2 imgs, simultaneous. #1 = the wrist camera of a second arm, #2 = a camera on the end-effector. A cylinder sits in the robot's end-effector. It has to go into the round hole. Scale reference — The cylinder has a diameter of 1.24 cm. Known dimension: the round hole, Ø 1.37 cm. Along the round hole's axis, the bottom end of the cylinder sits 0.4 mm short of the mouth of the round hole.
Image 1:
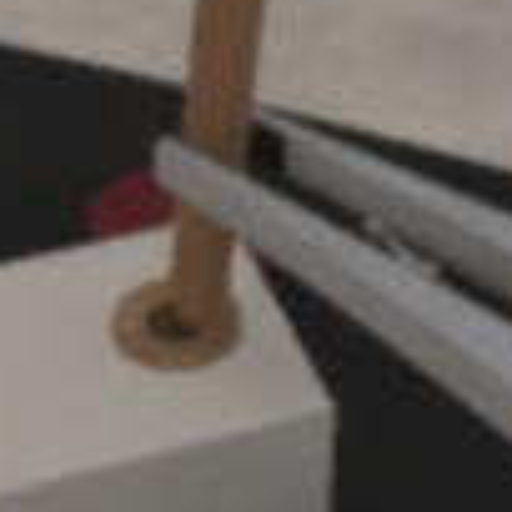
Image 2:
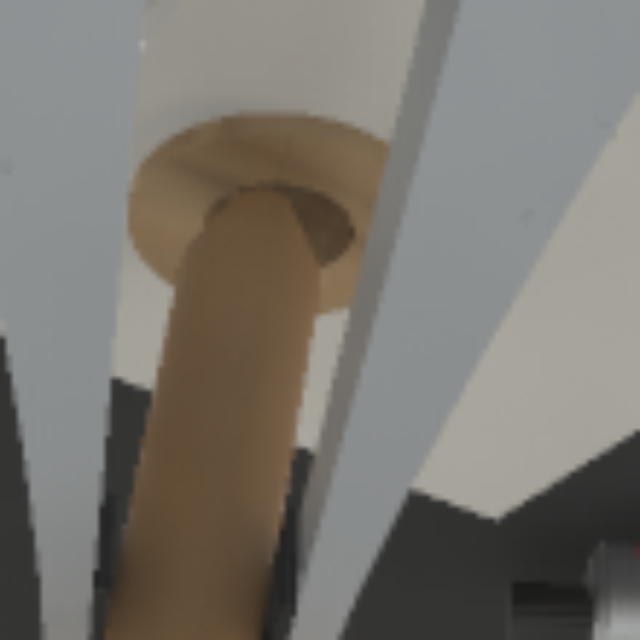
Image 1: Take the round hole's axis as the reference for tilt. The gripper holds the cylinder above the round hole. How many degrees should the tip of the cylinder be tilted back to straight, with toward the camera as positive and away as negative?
-2°
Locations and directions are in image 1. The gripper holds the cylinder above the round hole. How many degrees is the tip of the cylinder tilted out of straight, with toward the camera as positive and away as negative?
+2°
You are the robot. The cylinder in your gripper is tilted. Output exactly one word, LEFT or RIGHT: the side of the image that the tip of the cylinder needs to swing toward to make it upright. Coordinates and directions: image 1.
RIGHT
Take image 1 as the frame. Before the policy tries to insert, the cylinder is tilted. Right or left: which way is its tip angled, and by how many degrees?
Left, 7 degrees
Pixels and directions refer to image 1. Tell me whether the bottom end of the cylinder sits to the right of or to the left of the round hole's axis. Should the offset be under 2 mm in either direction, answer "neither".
right
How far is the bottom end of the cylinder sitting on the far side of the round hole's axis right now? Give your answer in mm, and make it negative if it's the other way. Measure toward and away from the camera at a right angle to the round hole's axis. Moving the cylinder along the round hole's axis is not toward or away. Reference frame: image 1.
-1.7
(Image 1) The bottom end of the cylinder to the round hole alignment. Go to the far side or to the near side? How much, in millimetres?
far side, 1.7 mm
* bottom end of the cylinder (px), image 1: (195, 321)
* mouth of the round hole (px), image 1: (176, 319)
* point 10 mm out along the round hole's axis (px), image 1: (174, 281)
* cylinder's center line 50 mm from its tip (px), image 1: (217, 112)
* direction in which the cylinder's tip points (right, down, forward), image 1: [-0.11, 0.72, 0.68]
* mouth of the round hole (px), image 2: (278, 230)
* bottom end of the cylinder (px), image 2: (263, 206)
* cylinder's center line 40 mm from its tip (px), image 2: (191, 591)
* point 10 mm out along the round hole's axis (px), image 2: (273, 324)
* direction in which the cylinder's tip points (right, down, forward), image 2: [0.15, -0.87, 0.47]
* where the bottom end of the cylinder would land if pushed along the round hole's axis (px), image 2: (263, 202)
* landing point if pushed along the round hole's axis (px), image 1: (195, 323)
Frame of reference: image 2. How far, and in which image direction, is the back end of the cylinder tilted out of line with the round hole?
6° to the left
